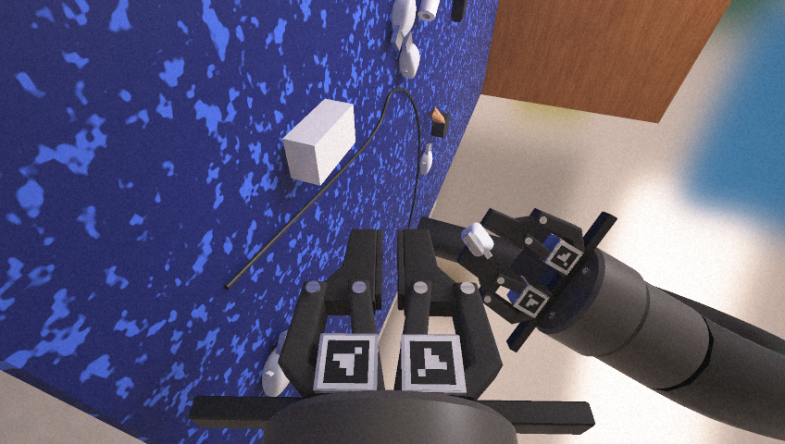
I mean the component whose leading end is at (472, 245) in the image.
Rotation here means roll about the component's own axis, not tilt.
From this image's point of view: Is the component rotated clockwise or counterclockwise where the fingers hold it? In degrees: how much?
Clockwise, 22°

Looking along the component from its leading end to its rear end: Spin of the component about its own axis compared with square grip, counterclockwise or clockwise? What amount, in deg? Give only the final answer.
Clockwise, 22°
